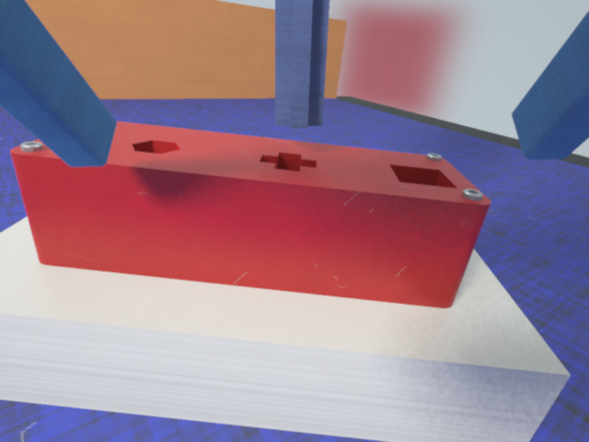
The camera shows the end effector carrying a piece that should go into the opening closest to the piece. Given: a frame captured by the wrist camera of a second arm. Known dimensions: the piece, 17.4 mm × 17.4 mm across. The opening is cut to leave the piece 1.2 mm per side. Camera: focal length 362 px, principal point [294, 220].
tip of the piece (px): [298, 124]
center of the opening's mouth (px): [288, 161]
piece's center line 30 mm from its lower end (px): [301, 34]
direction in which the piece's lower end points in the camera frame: [-0.02, 0.90, 0.44]
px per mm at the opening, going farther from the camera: 0.9
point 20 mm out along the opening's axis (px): [294, 102]

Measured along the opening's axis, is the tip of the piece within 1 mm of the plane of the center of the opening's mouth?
no
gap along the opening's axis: 10 mm
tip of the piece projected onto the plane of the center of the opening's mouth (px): [296, 150]

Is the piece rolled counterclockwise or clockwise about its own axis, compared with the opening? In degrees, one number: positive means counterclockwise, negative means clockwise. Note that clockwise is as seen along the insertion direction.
3

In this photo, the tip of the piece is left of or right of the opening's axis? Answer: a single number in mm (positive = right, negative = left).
2

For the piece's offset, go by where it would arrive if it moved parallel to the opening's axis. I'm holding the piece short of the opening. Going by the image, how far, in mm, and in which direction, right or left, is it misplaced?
2 mm, right

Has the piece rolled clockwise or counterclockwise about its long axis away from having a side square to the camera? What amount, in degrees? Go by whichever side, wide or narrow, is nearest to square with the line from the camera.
counterclockwise, 1°

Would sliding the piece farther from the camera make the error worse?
Yes

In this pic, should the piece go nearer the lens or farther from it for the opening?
Nearer

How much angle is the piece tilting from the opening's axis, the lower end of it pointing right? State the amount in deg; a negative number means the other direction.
4
